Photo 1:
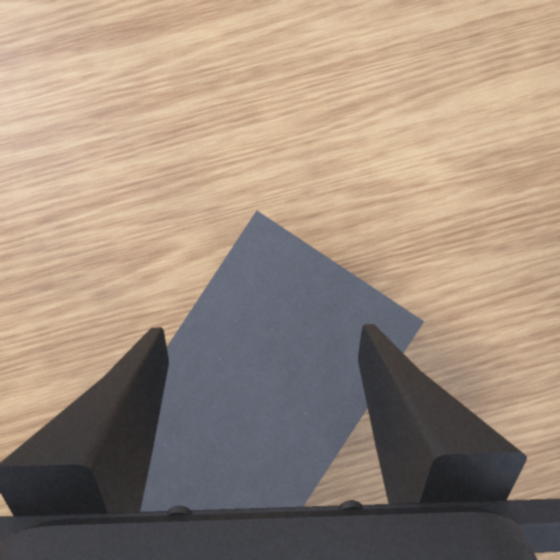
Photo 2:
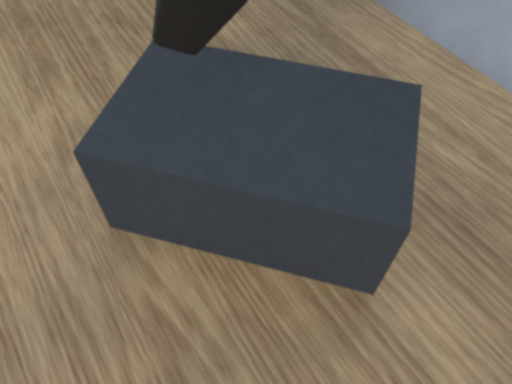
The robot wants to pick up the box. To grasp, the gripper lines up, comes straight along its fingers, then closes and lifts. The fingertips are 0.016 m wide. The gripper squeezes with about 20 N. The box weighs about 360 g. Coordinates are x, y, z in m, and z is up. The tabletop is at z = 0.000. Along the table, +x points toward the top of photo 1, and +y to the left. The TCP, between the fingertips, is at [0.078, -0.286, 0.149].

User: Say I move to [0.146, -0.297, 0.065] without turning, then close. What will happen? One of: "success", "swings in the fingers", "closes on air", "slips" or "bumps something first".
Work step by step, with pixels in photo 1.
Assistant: Open fingertips: [221, 194] and [344, 194]
Their height above the table: 0.065 m
Way in: clear.
The fingers overlap it by 0.017 m from their tips.
They meet a corner or a slope.
That's too steep for friction to hold.
Answer: slips
